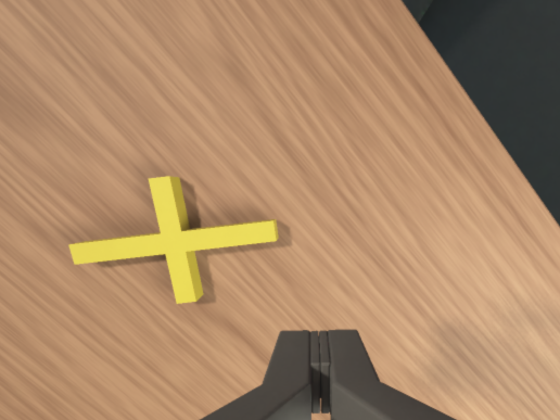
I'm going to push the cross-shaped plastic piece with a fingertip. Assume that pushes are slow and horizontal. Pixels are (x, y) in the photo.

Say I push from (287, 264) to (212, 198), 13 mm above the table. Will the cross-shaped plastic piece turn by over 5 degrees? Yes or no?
Yes
